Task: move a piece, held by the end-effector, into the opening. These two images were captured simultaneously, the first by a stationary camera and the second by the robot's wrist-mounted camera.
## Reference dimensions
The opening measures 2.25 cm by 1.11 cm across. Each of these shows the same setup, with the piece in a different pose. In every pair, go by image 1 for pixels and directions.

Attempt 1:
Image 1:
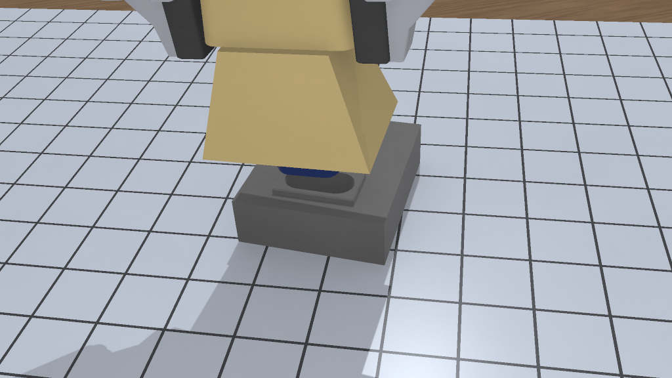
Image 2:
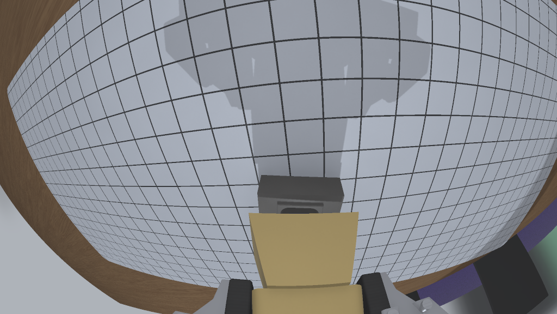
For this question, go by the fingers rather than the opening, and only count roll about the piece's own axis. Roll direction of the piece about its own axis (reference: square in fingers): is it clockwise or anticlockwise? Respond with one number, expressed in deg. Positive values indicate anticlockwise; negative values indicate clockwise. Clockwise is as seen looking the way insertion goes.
0
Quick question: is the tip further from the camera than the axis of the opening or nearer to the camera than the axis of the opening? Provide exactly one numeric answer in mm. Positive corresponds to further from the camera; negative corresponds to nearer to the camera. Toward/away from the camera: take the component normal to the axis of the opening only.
-7.5
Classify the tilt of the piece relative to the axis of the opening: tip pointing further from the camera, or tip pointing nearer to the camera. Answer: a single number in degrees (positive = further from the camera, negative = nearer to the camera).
3
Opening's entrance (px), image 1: (319, 180)
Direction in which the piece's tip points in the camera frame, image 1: [0.12, 0.76, 0.64]
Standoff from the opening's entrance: 10.2 mm

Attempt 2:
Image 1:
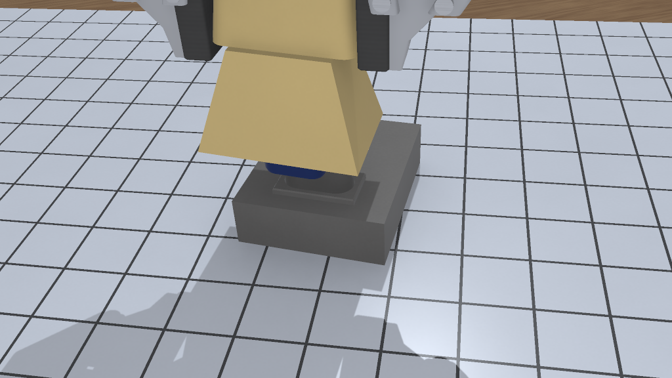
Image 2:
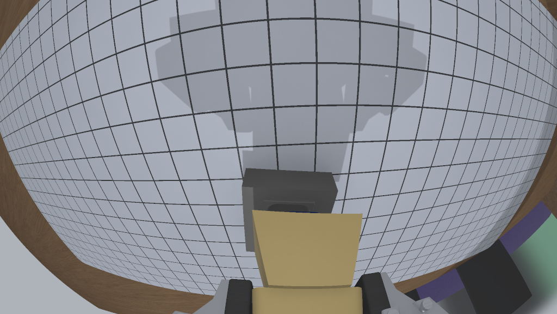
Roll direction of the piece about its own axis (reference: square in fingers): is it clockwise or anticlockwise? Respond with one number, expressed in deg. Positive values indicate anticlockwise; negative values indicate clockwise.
-2
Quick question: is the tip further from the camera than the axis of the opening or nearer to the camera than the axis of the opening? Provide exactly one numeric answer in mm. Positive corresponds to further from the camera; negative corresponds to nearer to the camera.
2.8
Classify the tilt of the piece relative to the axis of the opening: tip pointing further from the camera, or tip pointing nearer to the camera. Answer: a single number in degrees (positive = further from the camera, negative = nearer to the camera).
1
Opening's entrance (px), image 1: (319, 180)
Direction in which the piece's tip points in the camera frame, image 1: [0.01, 0.79, 0.61]
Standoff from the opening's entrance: 3.1 mm

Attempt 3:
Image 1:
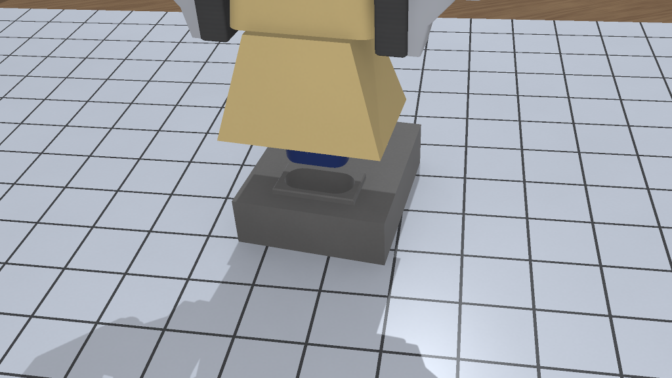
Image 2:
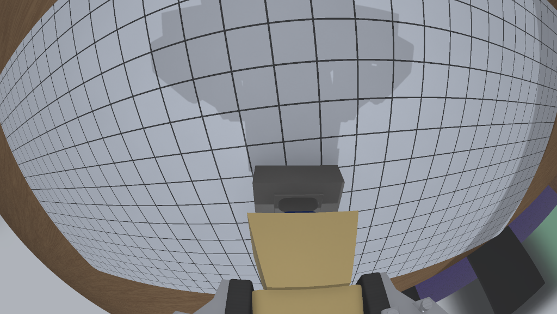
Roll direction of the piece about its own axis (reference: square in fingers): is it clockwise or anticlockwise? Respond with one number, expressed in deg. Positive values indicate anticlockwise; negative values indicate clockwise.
0
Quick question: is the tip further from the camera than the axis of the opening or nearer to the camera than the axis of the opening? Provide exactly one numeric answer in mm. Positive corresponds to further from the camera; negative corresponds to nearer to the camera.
0.0
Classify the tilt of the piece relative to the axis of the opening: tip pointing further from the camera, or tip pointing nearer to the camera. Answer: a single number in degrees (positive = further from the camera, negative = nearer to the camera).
0
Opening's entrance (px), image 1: (319, 180)
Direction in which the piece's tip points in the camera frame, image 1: [0.05, 0.80, 0.60]
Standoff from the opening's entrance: 8.4 mm

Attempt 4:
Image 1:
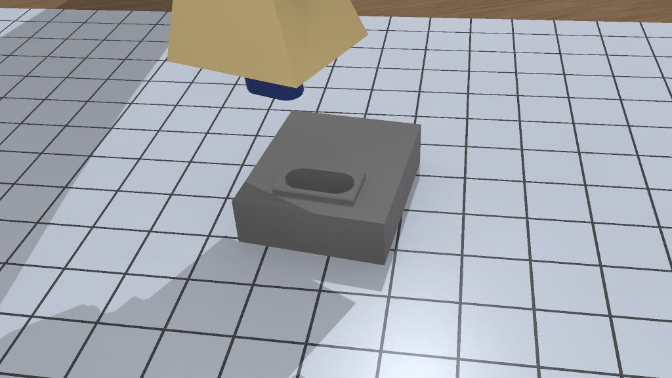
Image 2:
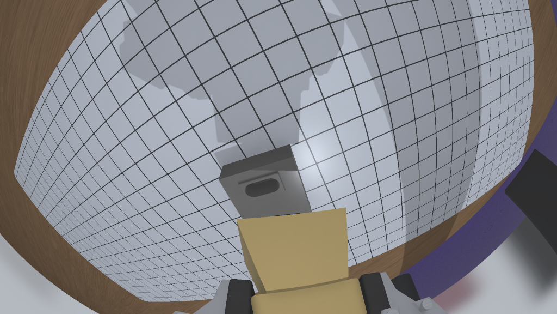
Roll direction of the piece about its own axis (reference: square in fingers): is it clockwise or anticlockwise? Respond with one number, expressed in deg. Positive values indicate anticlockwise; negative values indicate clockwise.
0
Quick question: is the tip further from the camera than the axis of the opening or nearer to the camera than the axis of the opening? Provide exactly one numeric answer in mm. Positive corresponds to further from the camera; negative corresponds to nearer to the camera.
7.8
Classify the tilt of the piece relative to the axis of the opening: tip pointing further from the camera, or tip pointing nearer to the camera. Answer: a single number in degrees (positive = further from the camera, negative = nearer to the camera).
-2
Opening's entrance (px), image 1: (319, 180)
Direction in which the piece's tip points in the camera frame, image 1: [0.13, 0.81, 0.58]
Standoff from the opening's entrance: 28.5 mm

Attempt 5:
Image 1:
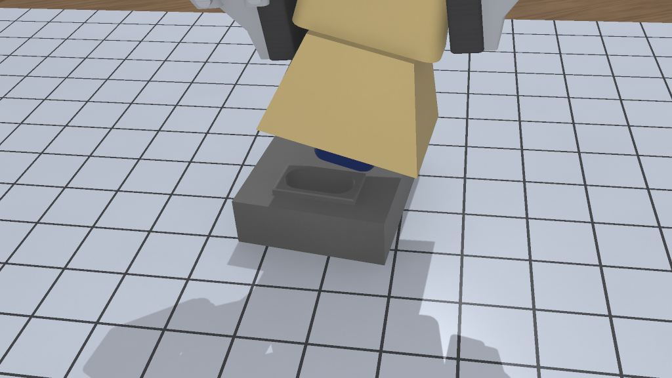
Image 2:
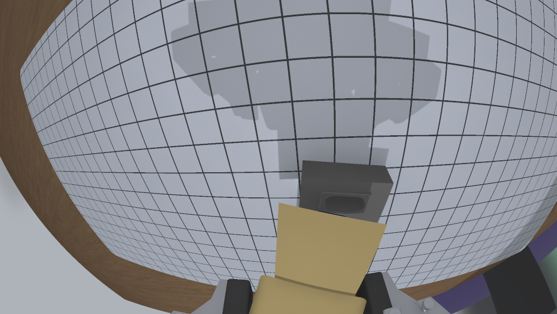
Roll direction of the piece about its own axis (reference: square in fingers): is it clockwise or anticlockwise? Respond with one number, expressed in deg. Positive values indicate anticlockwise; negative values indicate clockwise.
0
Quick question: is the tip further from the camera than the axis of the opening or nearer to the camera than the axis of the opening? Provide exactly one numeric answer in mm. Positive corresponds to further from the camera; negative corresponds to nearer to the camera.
2.5
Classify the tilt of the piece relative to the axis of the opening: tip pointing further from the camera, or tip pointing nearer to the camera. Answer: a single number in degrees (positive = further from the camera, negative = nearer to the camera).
4
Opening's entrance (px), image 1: (319, 180)
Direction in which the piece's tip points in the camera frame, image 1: [-0.15, 0.75, 0.65]
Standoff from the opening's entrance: 6.0 mm

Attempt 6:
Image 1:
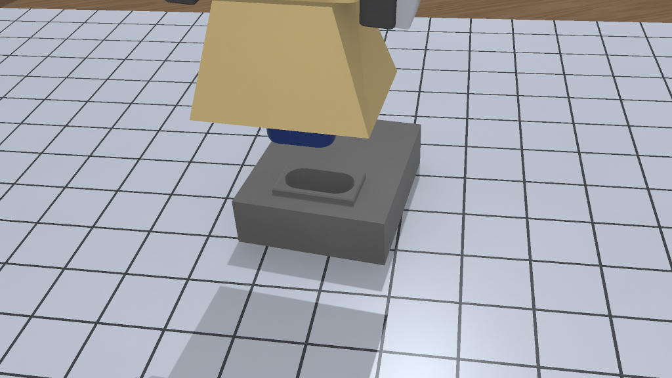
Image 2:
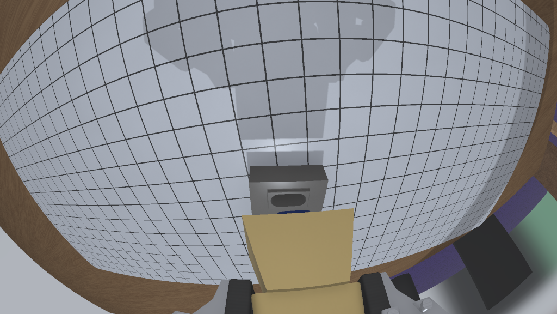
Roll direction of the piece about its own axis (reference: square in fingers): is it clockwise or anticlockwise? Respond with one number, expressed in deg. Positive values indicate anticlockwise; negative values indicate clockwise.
0
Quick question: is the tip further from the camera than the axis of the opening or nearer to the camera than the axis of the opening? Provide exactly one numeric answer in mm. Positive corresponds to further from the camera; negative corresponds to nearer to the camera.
-11.3
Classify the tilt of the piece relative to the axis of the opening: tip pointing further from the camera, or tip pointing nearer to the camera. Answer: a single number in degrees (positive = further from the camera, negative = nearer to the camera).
1
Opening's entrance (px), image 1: (319, 180)
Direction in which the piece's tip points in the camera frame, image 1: [0.06, 0.78, 0.62]
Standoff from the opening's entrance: 23.4 mm
